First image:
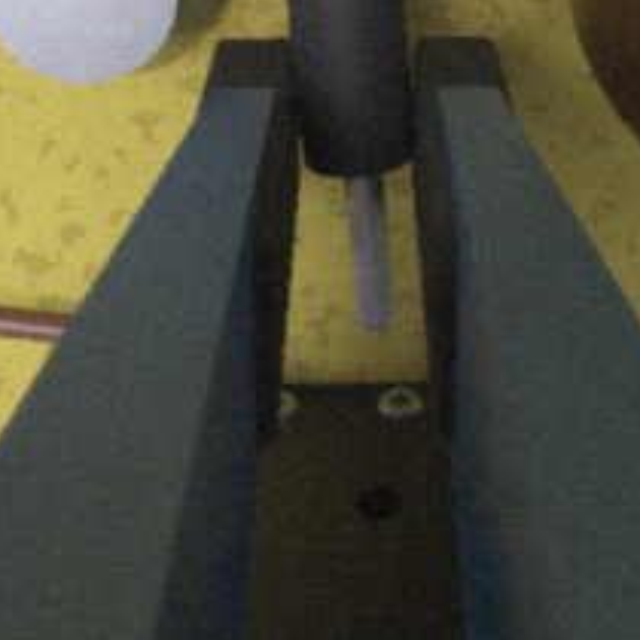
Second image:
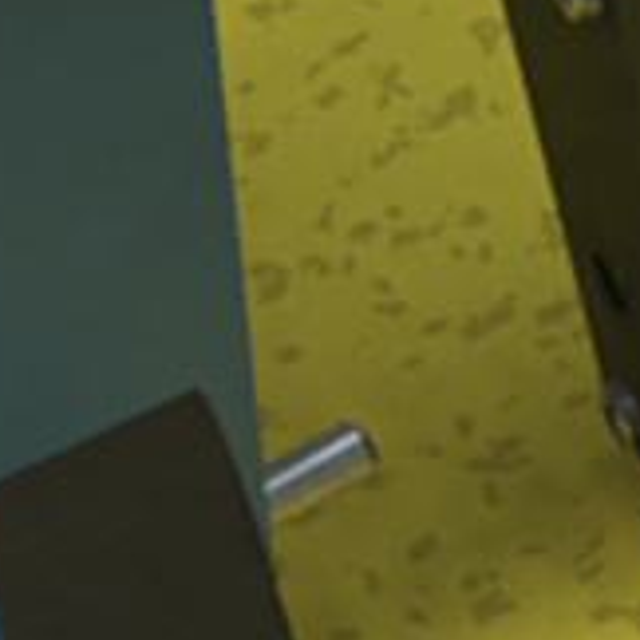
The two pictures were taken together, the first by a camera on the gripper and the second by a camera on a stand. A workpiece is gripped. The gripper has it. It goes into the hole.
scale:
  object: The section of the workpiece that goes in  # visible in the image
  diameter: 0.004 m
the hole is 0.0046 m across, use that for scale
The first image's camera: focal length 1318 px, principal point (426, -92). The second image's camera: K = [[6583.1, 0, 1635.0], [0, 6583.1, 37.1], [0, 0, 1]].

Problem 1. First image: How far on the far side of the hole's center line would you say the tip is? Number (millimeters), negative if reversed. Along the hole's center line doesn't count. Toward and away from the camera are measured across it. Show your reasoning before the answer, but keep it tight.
The first image: tip at (376, 323), hole at (378, 503)
The second image: tip at (366, 441), hole at (609, 283)
Let g be the gap along the axis, d the offset away from the first image's camera, and s the offset to the right in the first image
s ≈ -0.3 mm
In the first image it looks 16.2 mm out along the axis: 0.78 g + 0.63 d = 16.2
In the second image it looks 2.5 mm across the axis (down is positive): 0.69 d - 0.73 s = 2.5
Solving: g = 18.1 mm, d = 3.3 mm
Answer: 3.3
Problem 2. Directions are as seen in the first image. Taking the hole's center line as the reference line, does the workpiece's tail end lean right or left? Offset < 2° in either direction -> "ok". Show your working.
Tip at (376, 323)
30 mm back along its center line: (349, 34)
If it were straight, that would be at (377, 35)
The difference has a component of 28.7 px left
At about 10.79 px/mm, that's 28.7 / 10.79 = 2.7 mm
Its tail end leans asin(2.7 / 30) = 5° that way, so its tip points right
Answer: left
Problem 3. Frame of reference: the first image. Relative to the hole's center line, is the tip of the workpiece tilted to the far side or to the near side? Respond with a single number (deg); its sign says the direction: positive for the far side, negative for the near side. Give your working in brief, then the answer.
If it were straight, the workpiece would be seen about 58° from end-on
It's seen about 59° from end-on
Its tail end leans 59 - 58 = 1° to the far side, so its tip points to the near side
Answer: -1
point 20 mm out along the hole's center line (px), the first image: (379, 325)
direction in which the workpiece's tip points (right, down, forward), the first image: [0.07, 0.97, 0.24]
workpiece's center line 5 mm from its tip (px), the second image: (299, 480)
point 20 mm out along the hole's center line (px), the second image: (328, 416)
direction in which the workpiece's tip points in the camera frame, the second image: [0.79, -0.48, 0.38]
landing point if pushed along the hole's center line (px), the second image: (620, 320)
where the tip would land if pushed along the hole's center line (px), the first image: (375, 481)
